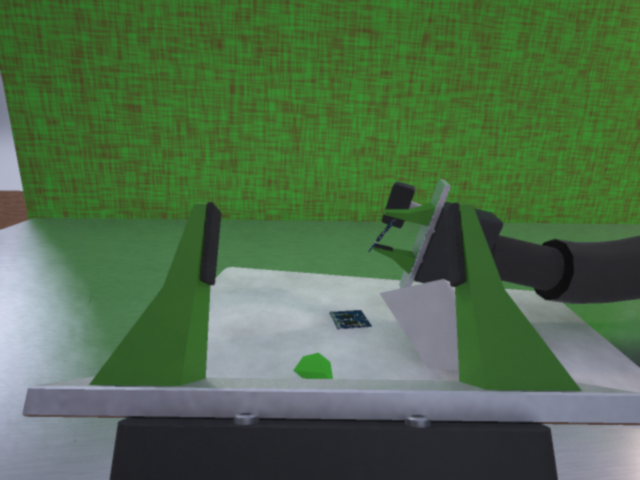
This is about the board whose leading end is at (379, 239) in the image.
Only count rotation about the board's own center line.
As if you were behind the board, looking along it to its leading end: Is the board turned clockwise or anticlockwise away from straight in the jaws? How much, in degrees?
Anticlockwise, 19°

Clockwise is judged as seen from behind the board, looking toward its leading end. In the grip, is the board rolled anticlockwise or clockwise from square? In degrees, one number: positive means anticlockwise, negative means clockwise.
19

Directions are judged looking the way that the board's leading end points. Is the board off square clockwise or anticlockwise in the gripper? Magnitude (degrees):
Anticlockwise, 19°
